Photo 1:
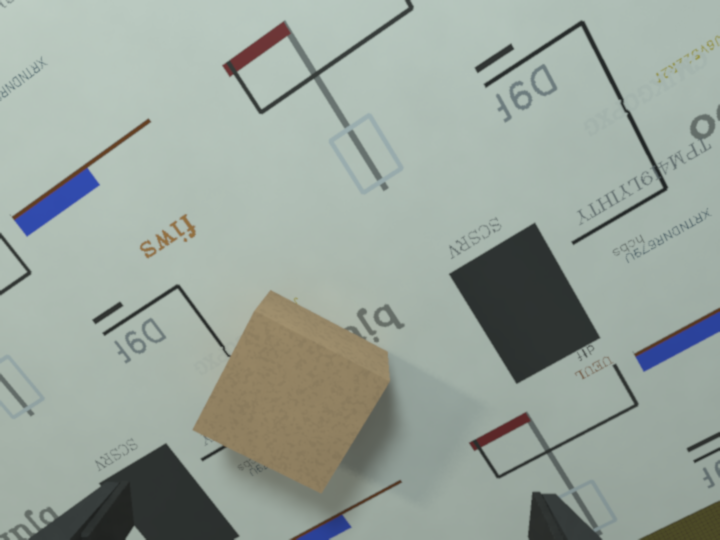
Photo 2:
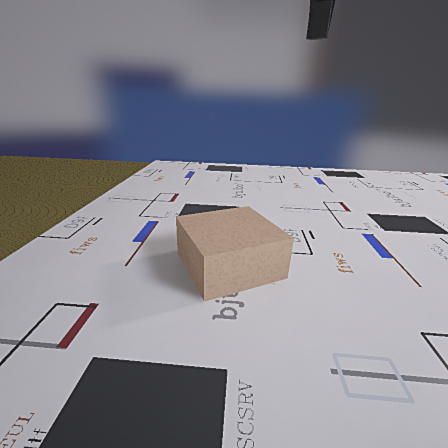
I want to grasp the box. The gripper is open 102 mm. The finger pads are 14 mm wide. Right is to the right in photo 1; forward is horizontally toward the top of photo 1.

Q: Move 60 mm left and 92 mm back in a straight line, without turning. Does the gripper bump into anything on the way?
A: No.
